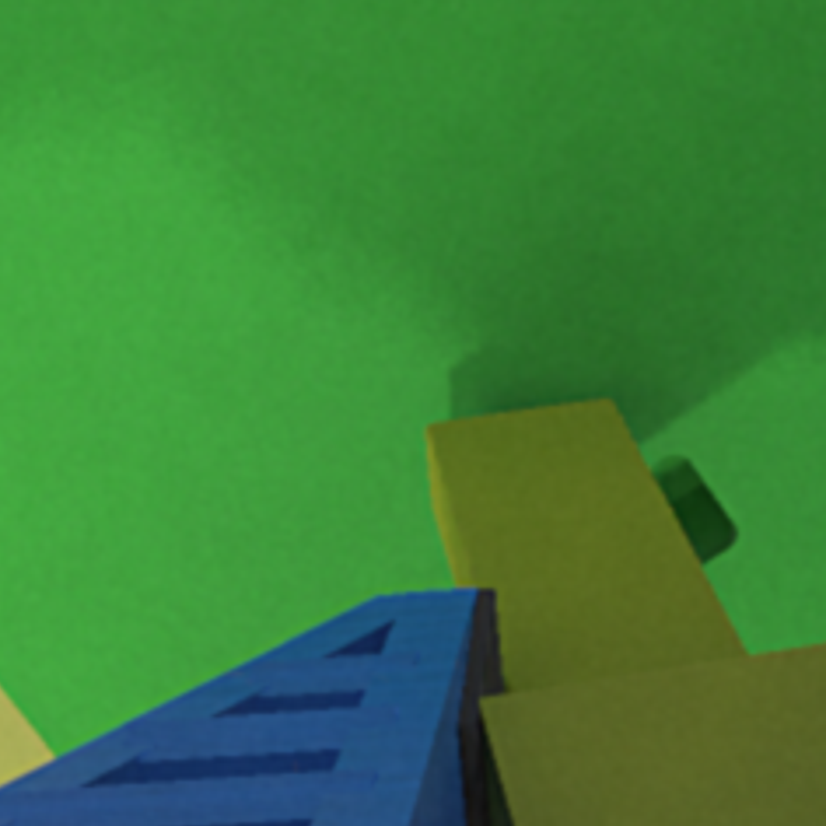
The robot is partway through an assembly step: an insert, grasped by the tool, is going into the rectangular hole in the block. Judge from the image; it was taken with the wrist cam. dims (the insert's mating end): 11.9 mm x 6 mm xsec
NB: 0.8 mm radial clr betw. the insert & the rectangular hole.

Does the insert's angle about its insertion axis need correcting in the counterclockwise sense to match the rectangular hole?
Yes.
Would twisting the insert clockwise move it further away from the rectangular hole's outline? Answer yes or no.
Yes
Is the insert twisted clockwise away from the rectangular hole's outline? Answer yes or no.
Yes
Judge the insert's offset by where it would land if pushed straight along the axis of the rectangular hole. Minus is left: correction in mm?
7.0 mm
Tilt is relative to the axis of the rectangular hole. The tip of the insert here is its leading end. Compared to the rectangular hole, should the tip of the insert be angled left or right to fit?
Right.
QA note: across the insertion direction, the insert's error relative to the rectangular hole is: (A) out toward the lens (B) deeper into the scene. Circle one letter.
A
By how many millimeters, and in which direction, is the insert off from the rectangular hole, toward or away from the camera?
7.5 mm toward the camera
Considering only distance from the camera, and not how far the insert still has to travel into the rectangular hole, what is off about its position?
It is too close to the camera
